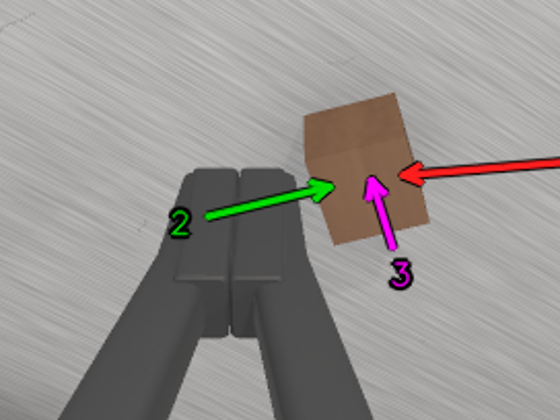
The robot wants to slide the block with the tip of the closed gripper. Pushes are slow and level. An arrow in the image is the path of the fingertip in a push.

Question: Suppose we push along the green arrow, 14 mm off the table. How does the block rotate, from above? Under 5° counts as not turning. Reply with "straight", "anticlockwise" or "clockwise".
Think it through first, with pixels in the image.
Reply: The push goes from [208, 216] to [329, 186].
In the image, it goes mostly right.
The center of mass is at [364, 167]. Projected to the push's height, it's at [366, 178].
The push's line passes through the center of mass.
Pushing right, through the center of mass, slides it with almost no turn.
Answer: straight
